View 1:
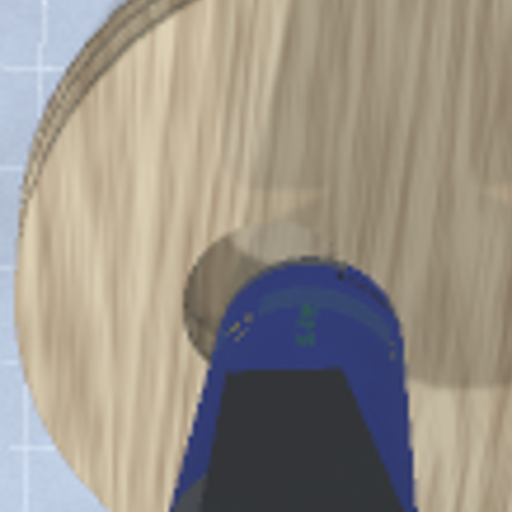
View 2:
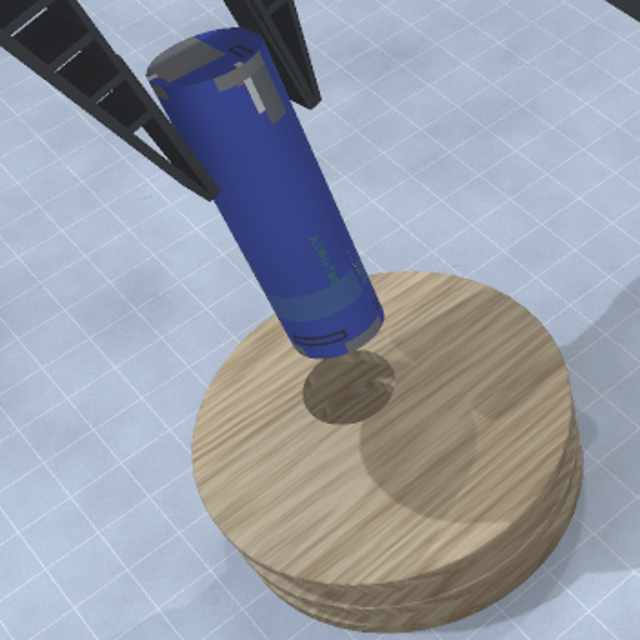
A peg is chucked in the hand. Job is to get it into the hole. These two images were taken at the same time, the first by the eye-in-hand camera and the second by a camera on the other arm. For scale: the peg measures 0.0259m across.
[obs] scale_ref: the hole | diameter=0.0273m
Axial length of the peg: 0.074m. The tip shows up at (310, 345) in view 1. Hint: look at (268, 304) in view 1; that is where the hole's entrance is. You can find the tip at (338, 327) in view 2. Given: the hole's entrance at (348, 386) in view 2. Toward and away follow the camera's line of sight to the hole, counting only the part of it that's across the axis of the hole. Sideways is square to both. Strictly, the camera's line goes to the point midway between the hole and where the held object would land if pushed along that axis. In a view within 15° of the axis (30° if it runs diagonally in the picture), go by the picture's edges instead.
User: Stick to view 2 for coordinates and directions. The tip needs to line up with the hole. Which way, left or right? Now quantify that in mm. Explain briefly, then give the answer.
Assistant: Tip at (338, 327), hole at (348, 386)
Gap along the axis ≈ 24.3 mm
Pushed straight in, it lands at (364, 382)
Its miss has a component of 15.5 px right
Scale that way ≈ 3.49 px/mm
Offset = 15.5 / 3.49 = 4.4 mm
Answer: 4.4 mm left
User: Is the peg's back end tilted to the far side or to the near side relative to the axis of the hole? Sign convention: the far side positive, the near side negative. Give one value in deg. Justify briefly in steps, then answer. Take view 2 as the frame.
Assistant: If it were straight, the peg would be seen about 44° from end-on
It's seen about 57° from end-on
Its back end leans 57 - 44 = 13° to the far side, so its tip points to the near side
Answer: +13
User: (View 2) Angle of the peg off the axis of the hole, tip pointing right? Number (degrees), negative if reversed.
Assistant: +1
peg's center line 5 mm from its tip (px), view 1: (309, 359)
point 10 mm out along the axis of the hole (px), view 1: (278, 330)
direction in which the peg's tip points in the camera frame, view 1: [0.09, -0.20, 0.98]
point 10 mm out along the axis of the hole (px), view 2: (338, 364)
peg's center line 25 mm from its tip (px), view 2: (299, 249)
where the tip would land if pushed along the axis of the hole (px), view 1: (283, 280)
